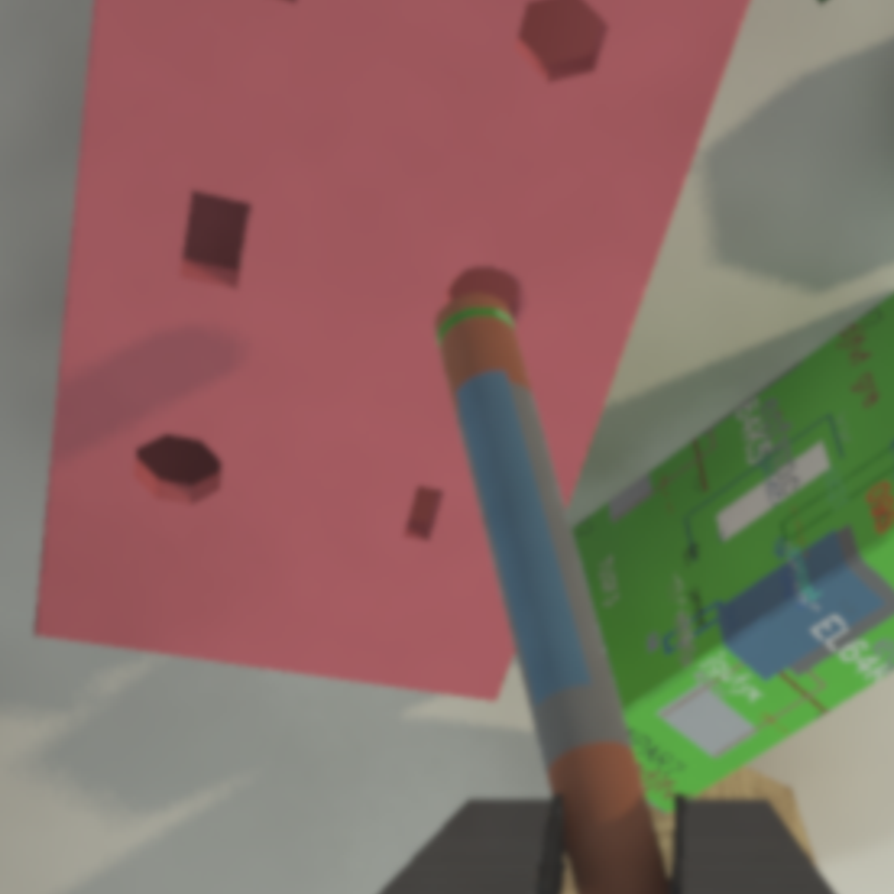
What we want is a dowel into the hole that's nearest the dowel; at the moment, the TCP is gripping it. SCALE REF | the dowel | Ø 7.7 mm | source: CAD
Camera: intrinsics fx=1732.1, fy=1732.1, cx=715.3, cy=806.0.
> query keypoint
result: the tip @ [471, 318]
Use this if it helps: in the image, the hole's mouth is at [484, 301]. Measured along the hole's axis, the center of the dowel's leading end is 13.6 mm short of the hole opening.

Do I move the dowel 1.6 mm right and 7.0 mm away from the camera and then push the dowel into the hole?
Not yet. Tilt the dowel's rear end 7° left and 12° towards the camera, pivoting on its tip. Then make that move, and guide it straight in.

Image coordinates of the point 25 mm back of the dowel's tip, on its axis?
[523, 514]

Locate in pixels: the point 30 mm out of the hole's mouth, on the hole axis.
[502, 478]

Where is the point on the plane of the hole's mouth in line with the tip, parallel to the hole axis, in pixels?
[464, 243]

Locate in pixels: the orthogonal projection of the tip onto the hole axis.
[492, 377]
